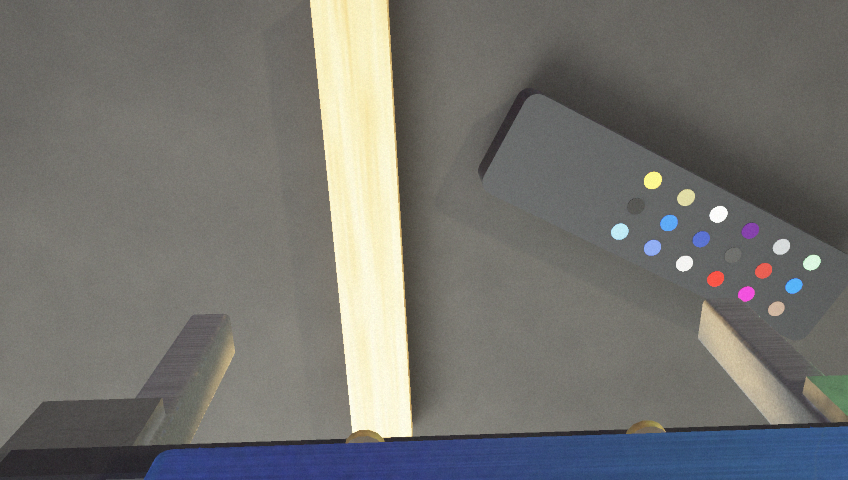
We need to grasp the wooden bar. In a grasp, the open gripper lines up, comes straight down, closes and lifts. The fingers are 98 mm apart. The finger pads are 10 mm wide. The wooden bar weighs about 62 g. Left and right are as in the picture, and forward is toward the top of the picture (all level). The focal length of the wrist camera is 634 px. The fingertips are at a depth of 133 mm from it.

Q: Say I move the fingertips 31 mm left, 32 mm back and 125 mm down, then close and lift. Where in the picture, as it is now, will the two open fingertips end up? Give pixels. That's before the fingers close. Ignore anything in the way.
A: (245, 252) and (484, 245)

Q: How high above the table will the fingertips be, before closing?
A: 15 mm

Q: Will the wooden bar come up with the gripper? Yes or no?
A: Yes

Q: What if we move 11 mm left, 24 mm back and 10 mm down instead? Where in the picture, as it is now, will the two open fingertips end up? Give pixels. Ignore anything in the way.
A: (206, 401) and (619, 387)

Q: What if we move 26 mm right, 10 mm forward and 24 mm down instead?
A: (362, 247) and (767, 235)
